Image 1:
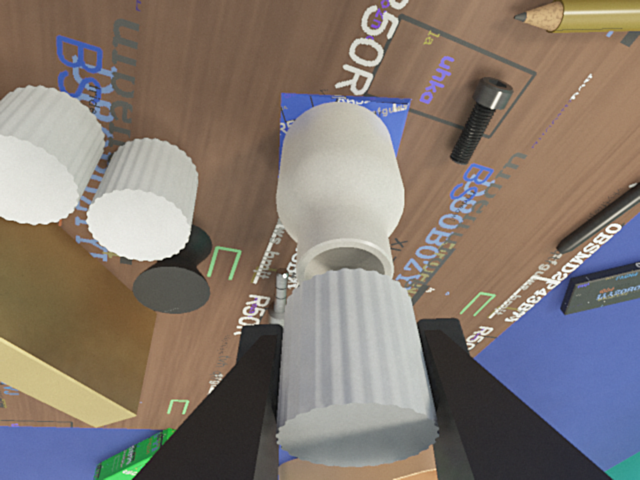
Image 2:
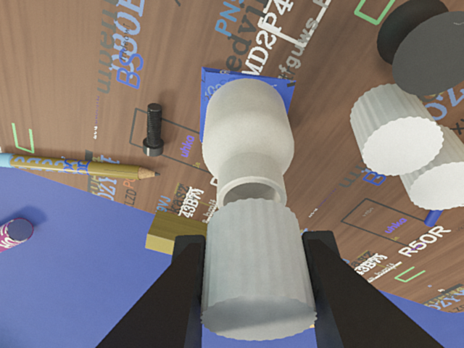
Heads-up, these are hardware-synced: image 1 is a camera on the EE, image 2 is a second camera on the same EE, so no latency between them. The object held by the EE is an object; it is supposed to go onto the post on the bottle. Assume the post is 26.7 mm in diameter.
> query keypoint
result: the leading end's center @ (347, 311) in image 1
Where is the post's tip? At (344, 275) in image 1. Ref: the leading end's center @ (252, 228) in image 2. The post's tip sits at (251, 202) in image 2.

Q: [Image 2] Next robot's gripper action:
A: It's lined up and straight, so slide it straight on.
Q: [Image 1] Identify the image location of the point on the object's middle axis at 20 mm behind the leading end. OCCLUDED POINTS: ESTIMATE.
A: (353, 386)
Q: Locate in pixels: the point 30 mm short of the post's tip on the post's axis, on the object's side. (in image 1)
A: (351, 378)
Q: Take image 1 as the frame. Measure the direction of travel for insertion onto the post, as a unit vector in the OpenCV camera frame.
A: [0.00, -0.68, 0.73]
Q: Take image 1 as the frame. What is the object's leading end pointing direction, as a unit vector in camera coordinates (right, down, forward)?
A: [-0.01, -0.68, 0.73]
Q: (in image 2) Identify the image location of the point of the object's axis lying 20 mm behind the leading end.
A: (255, 283)
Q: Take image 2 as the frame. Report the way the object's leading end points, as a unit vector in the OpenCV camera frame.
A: [0.00, -0.68, 0.74]
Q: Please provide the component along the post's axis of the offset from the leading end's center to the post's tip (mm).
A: 12.0
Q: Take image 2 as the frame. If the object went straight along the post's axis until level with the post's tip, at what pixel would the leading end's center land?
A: (250, 202)
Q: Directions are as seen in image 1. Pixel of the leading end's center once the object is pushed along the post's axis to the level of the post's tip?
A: (345, 275)
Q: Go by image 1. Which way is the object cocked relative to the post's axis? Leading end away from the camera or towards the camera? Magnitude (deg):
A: 0.1 degrees away
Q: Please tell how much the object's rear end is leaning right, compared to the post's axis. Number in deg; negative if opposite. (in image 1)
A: +0.2
